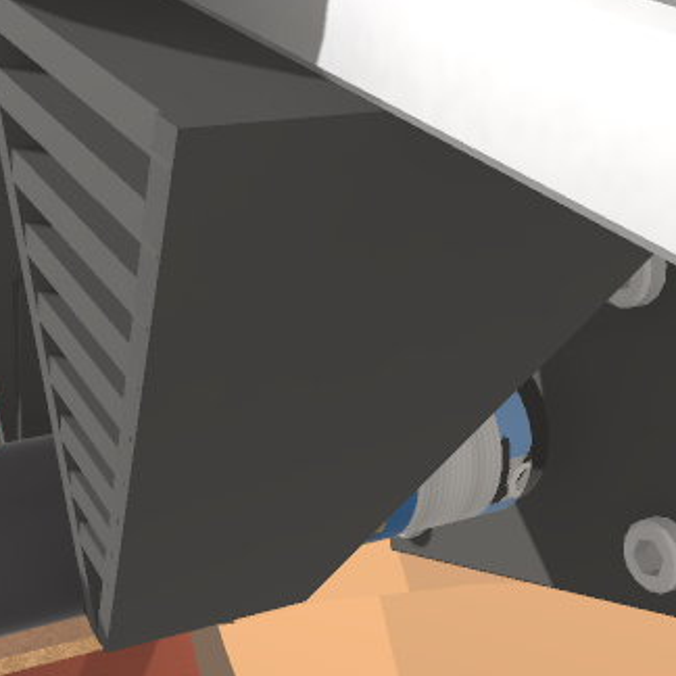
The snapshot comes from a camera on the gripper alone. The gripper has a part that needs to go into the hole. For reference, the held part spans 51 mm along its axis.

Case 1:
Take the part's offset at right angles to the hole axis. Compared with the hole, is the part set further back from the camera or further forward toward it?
Further forward
